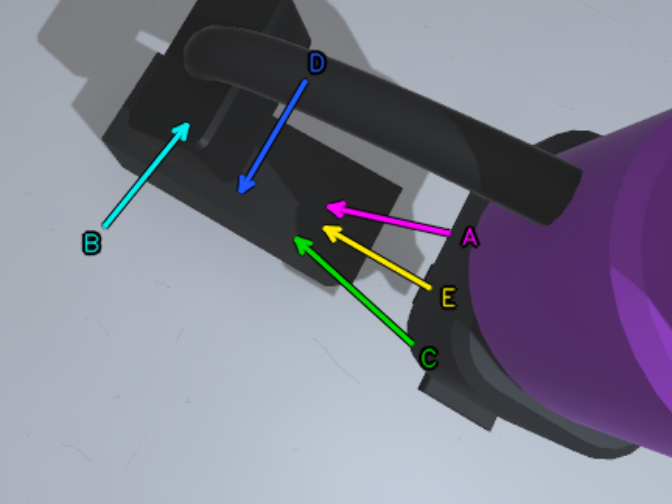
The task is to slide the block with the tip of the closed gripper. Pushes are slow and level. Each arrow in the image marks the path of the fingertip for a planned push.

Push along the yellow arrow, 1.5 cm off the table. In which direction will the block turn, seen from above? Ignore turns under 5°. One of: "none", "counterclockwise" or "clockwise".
none
